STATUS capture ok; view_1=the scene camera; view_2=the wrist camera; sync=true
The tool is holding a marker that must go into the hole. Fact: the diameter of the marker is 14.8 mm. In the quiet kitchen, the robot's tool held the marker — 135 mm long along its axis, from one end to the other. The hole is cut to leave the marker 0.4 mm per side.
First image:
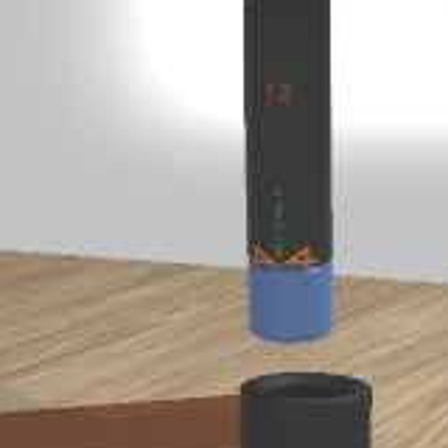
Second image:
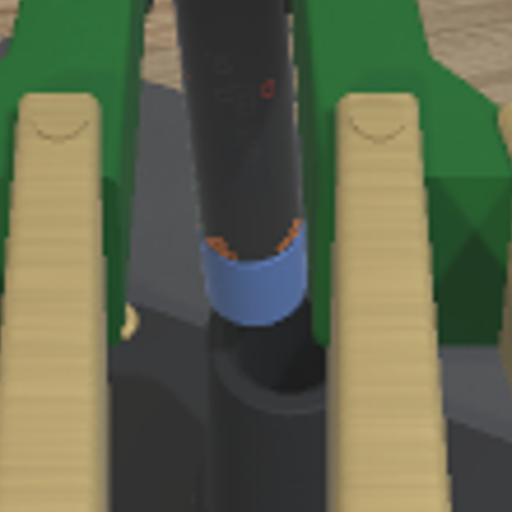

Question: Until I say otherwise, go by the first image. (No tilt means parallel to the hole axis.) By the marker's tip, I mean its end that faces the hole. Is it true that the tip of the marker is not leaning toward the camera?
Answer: Yes
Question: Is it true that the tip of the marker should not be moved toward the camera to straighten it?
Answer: No
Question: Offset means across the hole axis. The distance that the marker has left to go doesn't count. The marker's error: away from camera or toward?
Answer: Toward the camera.
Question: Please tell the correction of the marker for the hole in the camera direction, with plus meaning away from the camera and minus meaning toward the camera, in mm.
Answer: +3.6 mm
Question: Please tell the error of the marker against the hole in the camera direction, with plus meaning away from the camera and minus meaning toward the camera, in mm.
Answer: -3.6 mm
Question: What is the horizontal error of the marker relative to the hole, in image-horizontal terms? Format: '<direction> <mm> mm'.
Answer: left 2.7 mm
